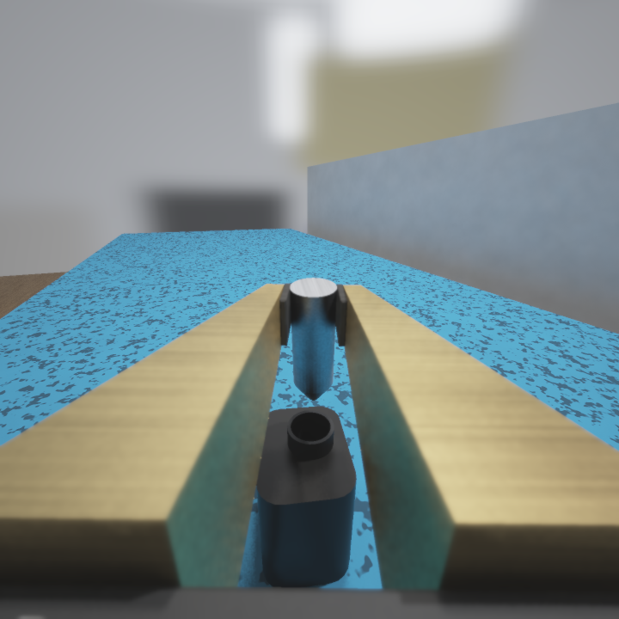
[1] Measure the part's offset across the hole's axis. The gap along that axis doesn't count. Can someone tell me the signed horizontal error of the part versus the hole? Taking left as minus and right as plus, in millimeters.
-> +1 mm

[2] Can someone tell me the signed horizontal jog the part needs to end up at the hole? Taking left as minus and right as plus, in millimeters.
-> -1 mm

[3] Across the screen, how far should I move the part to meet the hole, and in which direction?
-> 1 mm to the left

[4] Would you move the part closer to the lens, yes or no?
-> Yes

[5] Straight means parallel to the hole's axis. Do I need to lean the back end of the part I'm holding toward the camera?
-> No.

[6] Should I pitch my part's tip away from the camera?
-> No.

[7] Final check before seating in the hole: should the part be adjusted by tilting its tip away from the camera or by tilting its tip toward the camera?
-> It should be adjusted by tilting its tip 7° toward the camera.
